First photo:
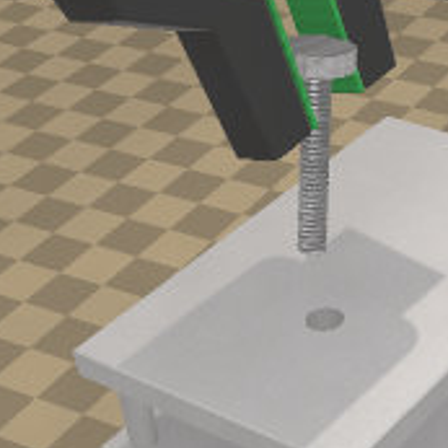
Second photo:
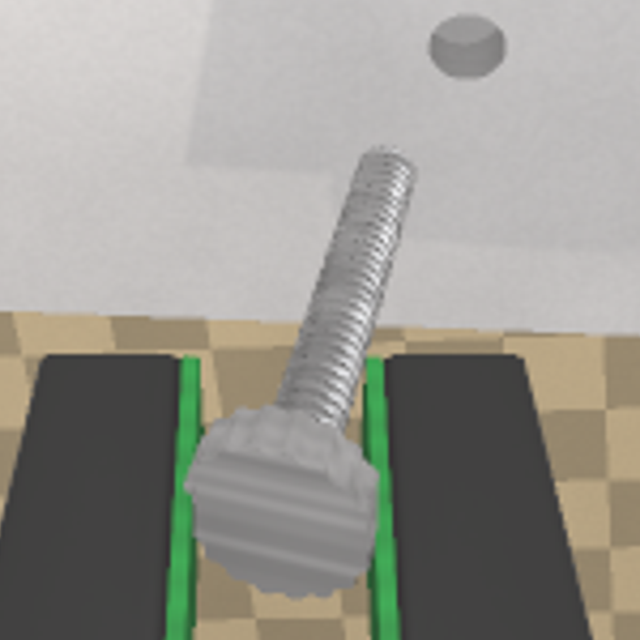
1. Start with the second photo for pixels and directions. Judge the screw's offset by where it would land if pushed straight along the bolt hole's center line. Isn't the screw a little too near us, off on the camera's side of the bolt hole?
No
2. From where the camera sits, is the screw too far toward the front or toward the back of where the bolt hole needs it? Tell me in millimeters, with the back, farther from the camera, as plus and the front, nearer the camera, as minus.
+6.2 mm
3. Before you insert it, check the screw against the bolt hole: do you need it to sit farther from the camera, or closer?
Closer
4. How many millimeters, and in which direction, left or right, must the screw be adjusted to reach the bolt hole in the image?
7.1 mm, right
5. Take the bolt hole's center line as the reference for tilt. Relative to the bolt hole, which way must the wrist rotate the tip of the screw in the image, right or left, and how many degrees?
Left, 12 degrees
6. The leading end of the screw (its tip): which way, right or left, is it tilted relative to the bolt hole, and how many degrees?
Right, 12°
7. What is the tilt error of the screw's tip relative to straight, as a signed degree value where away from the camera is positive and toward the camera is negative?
+2°
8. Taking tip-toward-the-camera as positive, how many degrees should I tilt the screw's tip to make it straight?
2 degrees
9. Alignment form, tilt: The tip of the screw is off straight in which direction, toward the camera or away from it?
The tip is off straight by 2° away from the camera.
